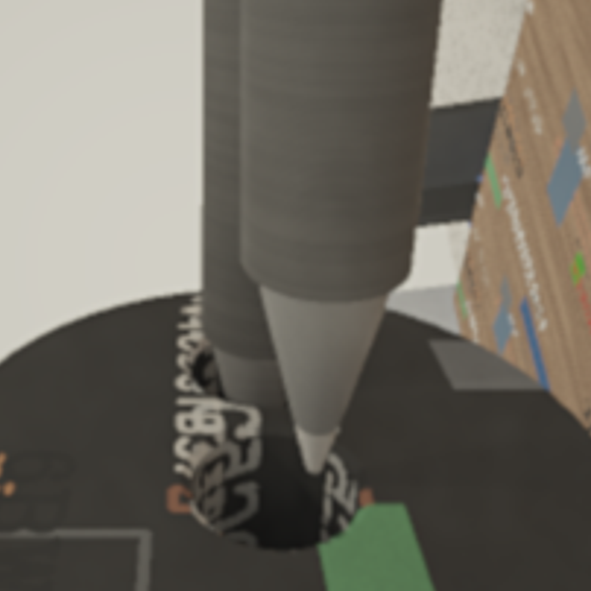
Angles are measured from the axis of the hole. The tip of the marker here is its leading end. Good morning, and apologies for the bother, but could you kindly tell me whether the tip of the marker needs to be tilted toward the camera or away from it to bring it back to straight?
Toward
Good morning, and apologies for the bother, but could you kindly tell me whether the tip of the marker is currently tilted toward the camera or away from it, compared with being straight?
Away
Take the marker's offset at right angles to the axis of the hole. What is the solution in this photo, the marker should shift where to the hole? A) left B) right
A
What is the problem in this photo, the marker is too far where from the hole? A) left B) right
B
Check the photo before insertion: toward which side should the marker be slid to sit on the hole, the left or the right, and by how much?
The left, 4.9 mm
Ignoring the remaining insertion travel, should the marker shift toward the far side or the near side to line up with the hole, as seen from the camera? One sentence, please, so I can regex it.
It should shift toward the near side.
